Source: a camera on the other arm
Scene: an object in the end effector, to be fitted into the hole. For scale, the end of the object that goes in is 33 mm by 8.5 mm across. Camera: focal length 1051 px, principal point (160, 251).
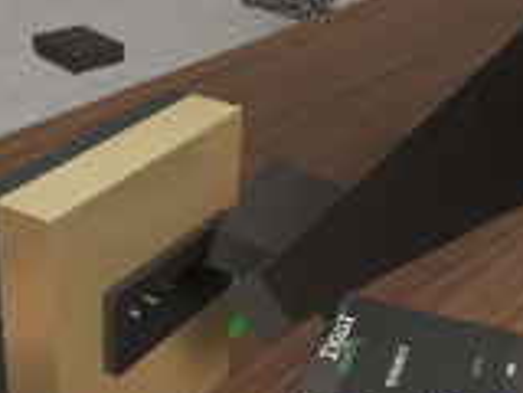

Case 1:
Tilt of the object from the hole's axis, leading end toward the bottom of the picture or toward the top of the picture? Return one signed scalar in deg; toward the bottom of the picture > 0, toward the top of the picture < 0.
-5
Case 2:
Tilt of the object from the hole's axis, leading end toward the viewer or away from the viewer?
toward
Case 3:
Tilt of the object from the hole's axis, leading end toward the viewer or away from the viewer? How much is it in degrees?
toward, 20°
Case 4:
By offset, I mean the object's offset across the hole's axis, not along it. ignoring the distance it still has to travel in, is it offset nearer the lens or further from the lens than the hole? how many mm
nearer the lens, 4 mm
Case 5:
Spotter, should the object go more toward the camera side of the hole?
No
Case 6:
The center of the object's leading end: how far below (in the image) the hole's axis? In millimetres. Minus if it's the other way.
-20
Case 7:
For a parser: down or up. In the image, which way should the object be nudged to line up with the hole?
down
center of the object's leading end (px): (238, 206)
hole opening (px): (178, 291)
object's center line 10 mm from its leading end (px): (284, 226)
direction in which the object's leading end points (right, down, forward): [-0.90, -0.40, 0.17]
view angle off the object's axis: 83°
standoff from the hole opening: 9 mm
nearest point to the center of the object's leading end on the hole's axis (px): (214, 304)
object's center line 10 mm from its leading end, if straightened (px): (282, 220)
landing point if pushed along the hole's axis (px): (201, 194)
